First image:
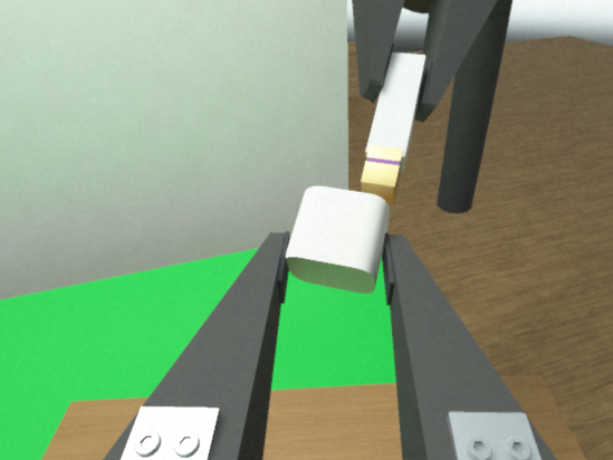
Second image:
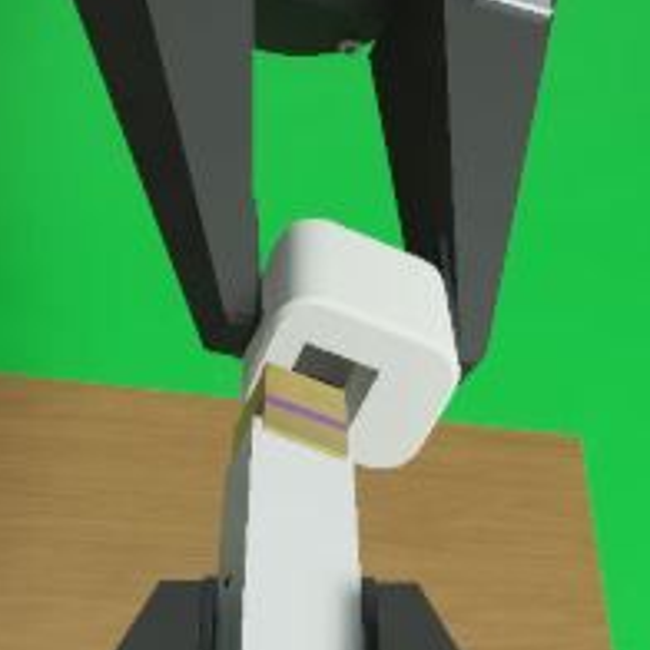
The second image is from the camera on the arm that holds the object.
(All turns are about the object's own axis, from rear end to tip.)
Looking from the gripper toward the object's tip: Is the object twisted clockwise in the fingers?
yes
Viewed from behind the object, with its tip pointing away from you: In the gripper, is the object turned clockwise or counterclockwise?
clockwise
